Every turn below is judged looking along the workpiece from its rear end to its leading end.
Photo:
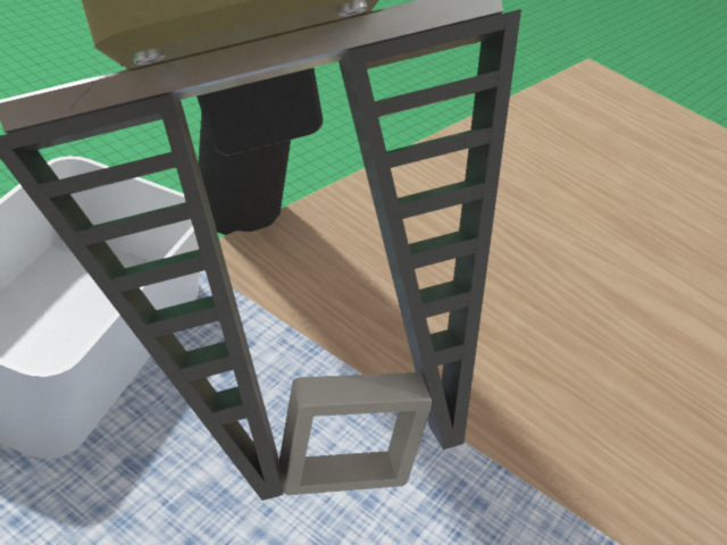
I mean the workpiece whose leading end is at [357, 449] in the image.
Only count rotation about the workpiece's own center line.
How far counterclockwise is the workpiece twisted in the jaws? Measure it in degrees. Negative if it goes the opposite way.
+18.5
